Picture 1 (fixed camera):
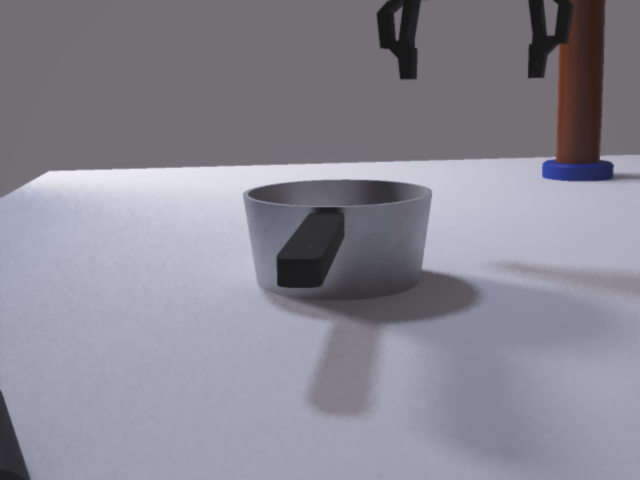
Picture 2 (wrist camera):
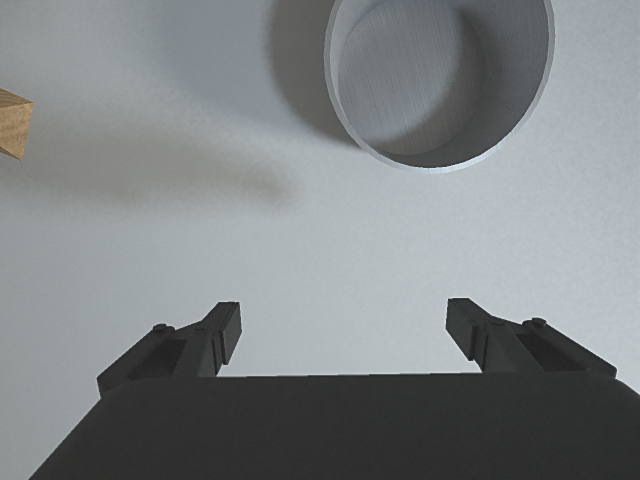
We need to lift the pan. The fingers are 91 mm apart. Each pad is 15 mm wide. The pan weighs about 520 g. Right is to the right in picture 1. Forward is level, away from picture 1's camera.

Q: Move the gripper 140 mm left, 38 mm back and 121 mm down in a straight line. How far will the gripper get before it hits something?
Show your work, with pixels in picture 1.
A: Path of the gripper's tip: (470, 78) to (291, 244)
Height above the table: 136 mm to 15 mm
After 121 mm, a finger hits the pan at (410, 183).
Answer: About 121 mm
